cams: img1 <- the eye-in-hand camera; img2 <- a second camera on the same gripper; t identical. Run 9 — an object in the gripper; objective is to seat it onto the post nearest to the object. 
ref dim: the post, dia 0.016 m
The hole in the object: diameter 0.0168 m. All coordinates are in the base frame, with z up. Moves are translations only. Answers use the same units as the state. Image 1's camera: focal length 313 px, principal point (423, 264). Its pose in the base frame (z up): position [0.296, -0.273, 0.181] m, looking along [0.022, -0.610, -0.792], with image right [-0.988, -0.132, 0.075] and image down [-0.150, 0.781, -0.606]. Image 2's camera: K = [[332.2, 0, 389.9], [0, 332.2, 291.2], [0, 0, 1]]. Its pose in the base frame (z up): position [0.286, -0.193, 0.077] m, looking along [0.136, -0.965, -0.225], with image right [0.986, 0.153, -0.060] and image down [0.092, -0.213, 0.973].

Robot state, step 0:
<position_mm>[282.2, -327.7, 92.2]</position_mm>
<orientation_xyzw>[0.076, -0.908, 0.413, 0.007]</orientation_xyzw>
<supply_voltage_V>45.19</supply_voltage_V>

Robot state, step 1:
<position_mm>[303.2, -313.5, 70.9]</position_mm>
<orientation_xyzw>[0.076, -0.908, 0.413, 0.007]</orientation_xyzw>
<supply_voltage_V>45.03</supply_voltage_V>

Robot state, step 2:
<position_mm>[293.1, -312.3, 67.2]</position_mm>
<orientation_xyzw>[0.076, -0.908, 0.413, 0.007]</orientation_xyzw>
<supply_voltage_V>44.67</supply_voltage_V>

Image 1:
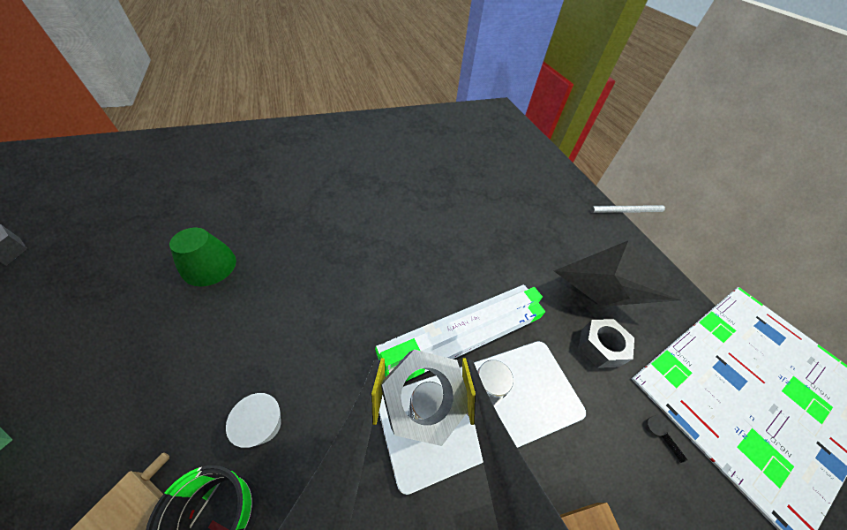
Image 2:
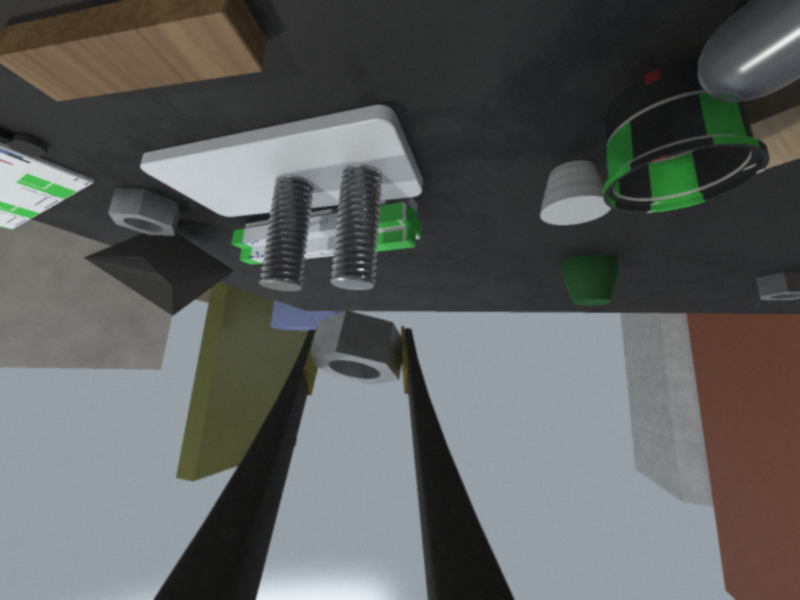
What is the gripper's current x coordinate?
293.1 mm
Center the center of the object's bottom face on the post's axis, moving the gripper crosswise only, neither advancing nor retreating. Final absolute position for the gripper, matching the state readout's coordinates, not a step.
[288.3, -314.7, 67.2]
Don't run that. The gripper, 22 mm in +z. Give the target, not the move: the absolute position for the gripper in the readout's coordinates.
[293.1, -312.3, 89.2]
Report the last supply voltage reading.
44.67 V
